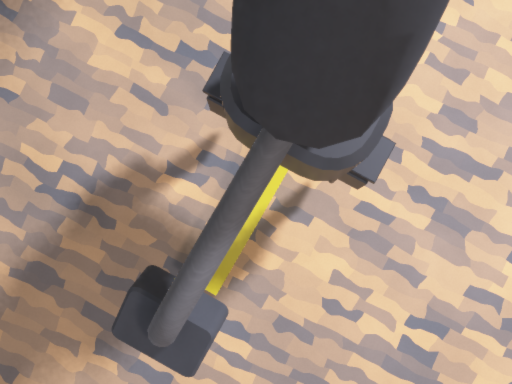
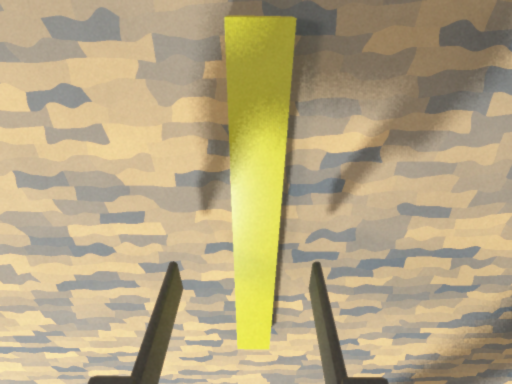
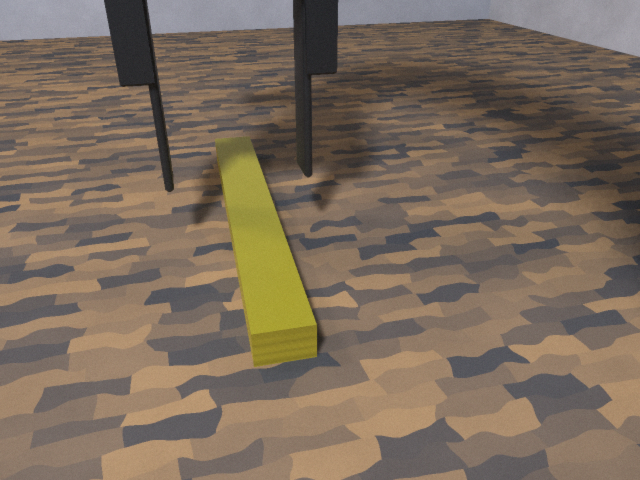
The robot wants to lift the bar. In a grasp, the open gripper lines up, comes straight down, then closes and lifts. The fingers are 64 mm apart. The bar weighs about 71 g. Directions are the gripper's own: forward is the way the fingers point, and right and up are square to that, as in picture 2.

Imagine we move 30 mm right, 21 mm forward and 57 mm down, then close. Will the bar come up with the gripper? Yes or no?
No
